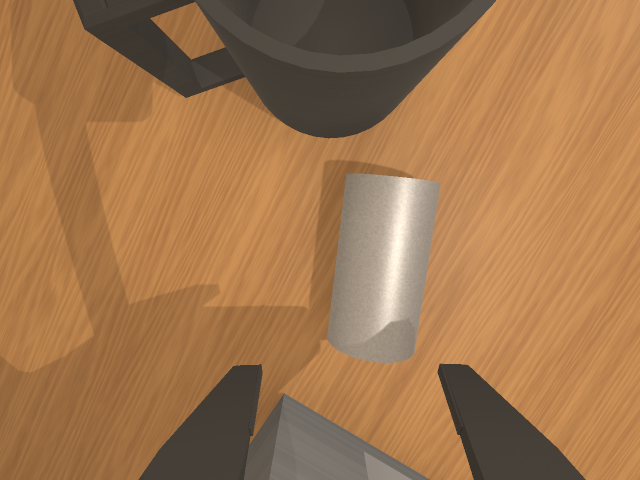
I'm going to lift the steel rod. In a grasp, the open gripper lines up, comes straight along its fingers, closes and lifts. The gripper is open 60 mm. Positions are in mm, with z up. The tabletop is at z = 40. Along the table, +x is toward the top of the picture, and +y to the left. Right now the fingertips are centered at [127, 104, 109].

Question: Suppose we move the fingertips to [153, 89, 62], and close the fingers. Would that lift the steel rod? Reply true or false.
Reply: true

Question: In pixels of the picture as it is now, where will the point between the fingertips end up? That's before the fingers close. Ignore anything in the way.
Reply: [375, 264]
